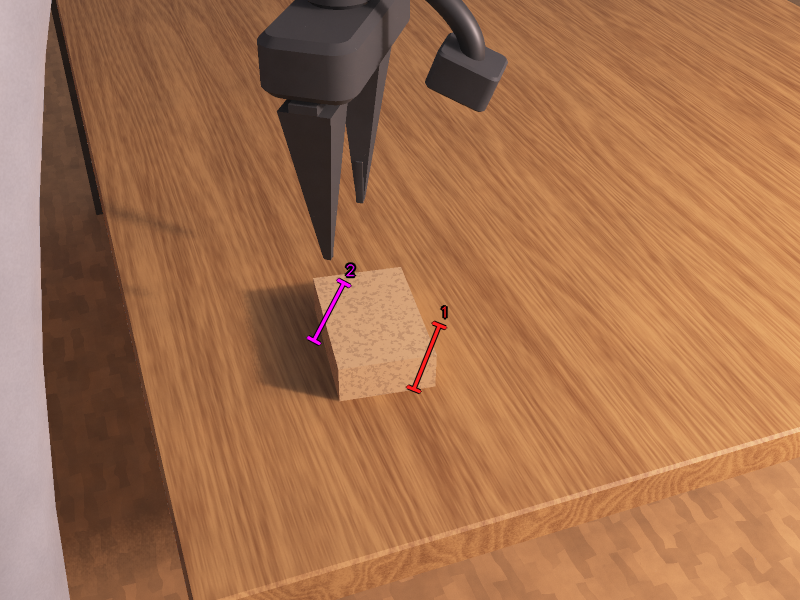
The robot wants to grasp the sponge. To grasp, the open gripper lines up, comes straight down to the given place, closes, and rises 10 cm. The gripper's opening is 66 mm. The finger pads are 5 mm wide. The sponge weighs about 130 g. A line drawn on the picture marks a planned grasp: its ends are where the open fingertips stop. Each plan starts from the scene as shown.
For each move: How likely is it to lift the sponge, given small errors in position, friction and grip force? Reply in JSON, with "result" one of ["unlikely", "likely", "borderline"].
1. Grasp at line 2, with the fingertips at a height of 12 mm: {"result": "unlikely"}
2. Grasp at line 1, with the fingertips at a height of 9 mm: {"result": "unlikely"}
